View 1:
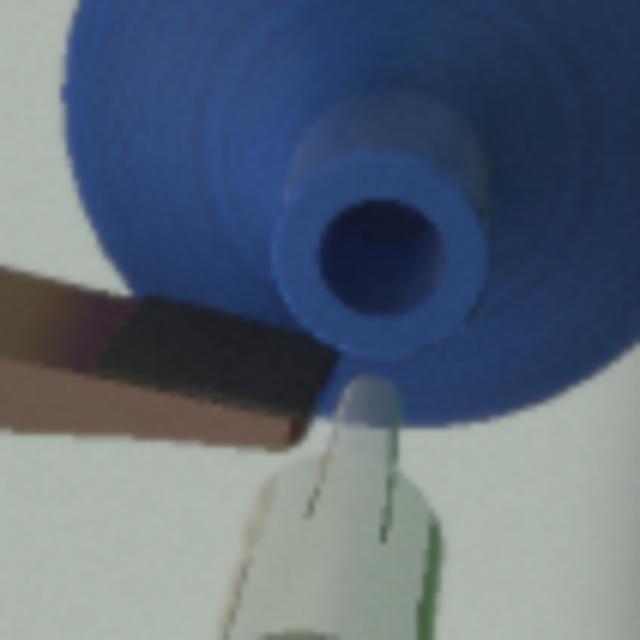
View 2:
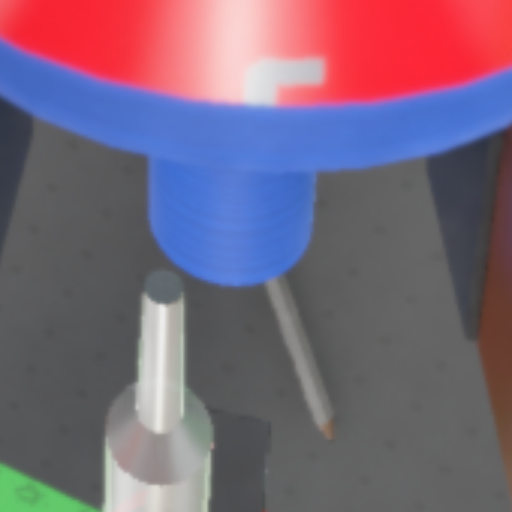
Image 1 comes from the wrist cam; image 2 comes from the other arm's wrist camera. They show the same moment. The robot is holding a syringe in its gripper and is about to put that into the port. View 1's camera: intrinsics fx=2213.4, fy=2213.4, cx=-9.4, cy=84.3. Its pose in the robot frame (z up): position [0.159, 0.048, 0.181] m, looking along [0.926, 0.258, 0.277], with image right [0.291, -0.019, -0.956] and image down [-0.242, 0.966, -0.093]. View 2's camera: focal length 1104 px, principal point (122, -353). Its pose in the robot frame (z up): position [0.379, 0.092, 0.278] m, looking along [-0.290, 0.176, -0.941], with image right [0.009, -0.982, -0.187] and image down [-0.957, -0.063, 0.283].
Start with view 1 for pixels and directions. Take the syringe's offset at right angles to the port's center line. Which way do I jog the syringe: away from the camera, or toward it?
toward

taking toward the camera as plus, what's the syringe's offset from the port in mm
-6 mm

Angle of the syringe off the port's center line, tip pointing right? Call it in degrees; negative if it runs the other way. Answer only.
2

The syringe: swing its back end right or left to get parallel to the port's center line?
right

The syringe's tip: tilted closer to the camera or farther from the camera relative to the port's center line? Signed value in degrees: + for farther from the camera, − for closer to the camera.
-1
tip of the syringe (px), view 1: (372, 403)
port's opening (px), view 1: (381, 258)
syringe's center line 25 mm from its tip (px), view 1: (333, 591)
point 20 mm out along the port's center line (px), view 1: (370, 369)
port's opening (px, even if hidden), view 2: (229, 214)
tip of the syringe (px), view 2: (164, 287)
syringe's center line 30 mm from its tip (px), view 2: (156, 500)
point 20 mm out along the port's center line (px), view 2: (224, 365)
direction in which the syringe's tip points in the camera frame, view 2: [0.01, -0.94, -0.34]
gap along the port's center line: 11 mm
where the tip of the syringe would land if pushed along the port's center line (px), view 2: (164, 203)
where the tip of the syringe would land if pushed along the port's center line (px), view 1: (378, 342)

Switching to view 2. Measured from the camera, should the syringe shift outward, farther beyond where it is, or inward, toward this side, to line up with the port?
Inward
